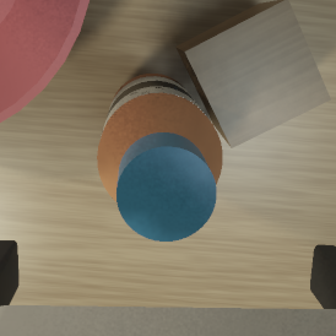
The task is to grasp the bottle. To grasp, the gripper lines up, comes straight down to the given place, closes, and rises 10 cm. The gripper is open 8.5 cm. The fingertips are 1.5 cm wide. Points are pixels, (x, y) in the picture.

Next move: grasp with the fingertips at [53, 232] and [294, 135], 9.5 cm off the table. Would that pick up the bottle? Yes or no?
Yes
